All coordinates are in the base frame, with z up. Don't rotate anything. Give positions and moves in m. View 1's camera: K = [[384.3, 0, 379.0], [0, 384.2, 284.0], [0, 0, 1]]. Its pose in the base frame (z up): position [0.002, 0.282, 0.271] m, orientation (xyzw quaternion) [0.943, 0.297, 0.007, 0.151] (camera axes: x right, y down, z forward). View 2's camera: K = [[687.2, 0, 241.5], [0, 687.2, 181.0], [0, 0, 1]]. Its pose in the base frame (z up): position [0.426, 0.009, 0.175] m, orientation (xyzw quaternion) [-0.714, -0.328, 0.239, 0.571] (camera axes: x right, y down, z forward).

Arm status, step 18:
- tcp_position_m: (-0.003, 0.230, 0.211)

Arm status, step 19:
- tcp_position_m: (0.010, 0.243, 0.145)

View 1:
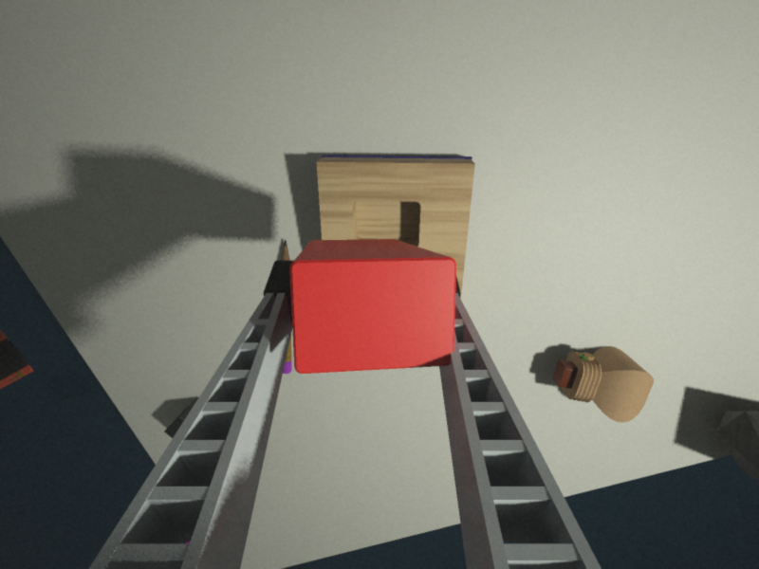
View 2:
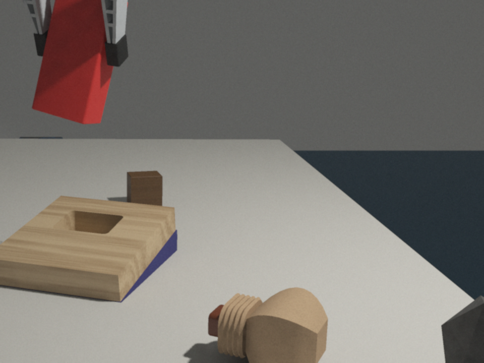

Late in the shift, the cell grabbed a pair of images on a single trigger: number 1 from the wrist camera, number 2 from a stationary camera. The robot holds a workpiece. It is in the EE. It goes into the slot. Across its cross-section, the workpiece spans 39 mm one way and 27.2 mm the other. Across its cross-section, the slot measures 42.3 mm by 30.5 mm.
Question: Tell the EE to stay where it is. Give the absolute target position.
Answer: (0.010, 0.243, 0.145)
